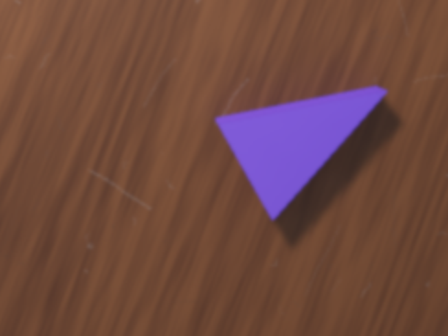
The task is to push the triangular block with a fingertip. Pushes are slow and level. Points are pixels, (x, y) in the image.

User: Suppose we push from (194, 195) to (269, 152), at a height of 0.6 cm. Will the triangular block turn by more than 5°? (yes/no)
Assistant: no
